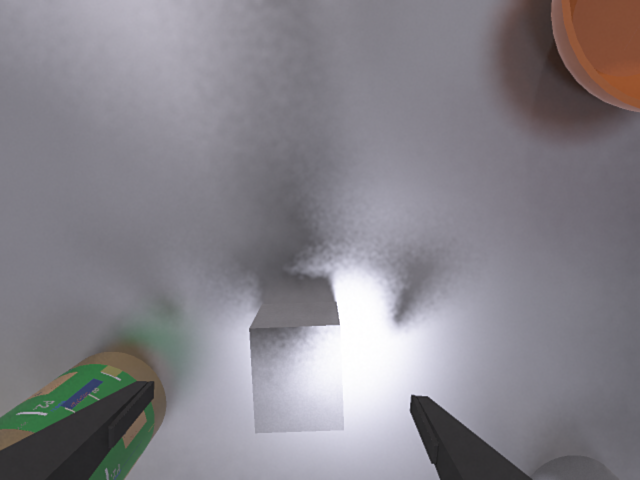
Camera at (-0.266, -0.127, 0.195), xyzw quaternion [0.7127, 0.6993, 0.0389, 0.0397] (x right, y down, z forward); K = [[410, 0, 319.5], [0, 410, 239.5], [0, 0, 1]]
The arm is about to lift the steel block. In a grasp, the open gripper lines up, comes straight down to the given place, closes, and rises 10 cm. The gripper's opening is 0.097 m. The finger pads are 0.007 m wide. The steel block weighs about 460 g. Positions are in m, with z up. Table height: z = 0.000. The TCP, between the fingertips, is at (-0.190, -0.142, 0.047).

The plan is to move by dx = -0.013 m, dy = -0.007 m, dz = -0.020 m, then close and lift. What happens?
It's held firmly, and lifts cleanly.

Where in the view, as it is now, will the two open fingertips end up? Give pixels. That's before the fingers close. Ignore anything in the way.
(154, 336) and (382, 348)

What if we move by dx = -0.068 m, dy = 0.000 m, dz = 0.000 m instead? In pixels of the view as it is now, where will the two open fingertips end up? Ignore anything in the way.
(142, 209) and (410, 224)

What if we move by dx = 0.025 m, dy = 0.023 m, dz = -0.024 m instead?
(230, 416) and (448, 427)

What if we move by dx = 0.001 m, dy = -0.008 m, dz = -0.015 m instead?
(150, 375) and (383, 387)
